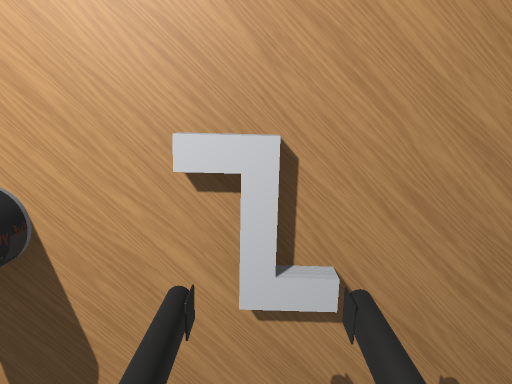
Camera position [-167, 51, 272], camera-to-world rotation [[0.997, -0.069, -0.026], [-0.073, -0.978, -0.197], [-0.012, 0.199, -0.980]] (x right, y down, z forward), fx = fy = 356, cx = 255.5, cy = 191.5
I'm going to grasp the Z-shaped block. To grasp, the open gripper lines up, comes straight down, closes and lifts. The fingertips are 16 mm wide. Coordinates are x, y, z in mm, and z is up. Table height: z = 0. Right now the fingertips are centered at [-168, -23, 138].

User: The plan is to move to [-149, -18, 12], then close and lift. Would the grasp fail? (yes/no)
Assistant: yes

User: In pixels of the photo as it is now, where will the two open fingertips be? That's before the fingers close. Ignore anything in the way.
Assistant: [249, 210] and [330, 211]

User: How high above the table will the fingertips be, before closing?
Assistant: 12 mm
